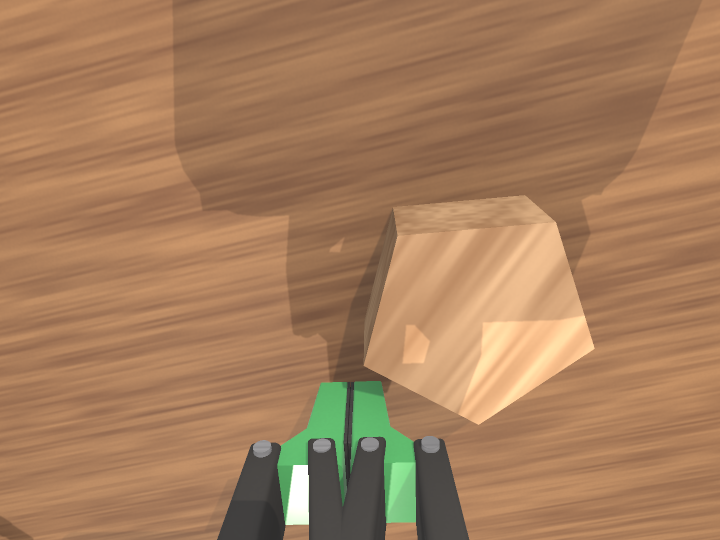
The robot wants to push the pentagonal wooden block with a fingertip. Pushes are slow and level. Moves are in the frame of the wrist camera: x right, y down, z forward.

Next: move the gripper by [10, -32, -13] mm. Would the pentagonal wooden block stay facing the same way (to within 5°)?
No

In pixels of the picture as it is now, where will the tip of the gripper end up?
[385, 309]

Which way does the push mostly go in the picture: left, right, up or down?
up

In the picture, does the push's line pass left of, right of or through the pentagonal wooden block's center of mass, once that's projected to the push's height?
Left of it

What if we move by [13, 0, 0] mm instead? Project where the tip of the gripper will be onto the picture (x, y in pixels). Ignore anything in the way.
[394, 408]

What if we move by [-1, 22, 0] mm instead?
[348, 477]

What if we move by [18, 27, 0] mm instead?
[408, 494]
